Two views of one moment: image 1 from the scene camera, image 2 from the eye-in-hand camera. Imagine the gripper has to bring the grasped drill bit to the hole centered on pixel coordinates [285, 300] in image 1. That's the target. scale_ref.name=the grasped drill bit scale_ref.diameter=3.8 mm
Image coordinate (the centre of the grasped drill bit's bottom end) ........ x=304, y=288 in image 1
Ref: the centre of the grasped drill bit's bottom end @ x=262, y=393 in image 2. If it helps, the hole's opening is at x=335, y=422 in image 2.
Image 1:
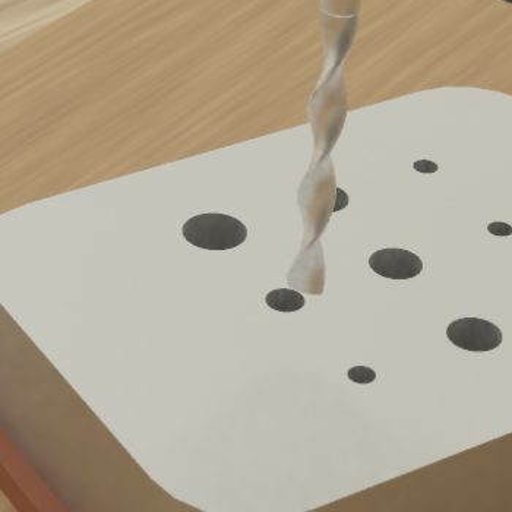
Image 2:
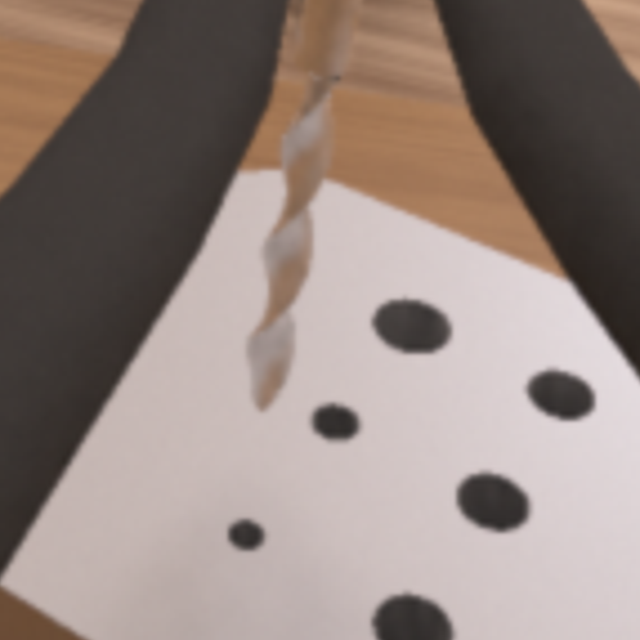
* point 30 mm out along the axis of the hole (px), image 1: x=306, y=44
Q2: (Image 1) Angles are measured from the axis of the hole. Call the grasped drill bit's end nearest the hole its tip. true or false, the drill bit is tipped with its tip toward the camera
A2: true
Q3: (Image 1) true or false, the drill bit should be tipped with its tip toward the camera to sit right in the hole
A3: false
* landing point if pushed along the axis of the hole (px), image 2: x=256, y=462
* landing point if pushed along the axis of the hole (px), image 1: x=299, y=348
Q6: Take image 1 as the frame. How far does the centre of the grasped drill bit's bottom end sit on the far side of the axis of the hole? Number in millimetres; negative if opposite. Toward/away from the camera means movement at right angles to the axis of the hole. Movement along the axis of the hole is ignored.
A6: -7.7
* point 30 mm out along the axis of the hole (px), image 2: x=370, y=116
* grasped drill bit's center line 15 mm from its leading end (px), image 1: x=321, y=153
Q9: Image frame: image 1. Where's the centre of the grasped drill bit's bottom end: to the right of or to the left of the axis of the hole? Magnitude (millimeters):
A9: 1.8 mm right
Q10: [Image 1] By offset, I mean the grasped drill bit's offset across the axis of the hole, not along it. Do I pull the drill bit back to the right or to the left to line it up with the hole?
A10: left
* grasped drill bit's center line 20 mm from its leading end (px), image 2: x=299, y=184
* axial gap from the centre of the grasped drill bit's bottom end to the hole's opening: 7.3 mm
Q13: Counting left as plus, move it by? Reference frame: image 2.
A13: -5.9 mm
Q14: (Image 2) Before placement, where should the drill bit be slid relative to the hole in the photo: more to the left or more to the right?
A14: It should be slid more to the right.
